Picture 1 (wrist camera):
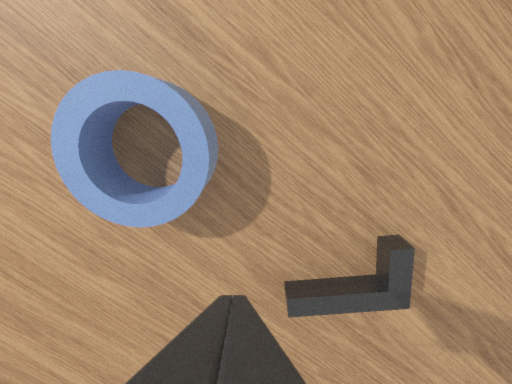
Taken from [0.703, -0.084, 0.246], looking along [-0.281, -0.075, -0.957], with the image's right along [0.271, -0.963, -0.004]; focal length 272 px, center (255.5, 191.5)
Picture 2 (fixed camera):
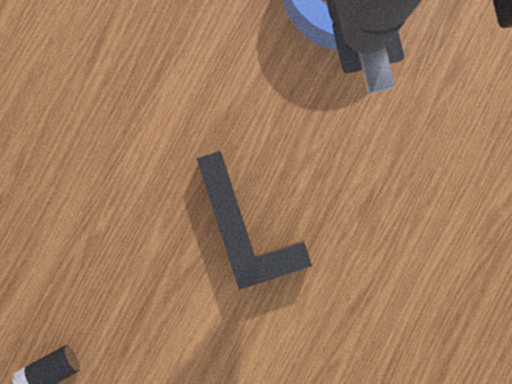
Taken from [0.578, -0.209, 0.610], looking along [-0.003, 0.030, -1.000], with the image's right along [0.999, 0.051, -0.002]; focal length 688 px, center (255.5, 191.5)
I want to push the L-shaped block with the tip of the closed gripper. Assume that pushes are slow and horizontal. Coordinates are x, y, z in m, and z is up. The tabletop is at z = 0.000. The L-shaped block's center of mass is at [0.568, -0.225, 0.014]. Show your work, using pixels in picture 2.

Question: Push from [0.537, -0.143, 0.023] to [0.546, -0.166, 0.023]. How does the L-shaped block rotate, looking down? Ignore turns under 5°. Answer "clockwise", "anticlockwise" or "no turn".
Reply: Center of mass: [244, 231]
Path: [213, 132] to [223, 160]
Looking along the push, its line passes 0.001 m left of the center of mass.
That leaves almost no lever to turn it.
Answer: no turn
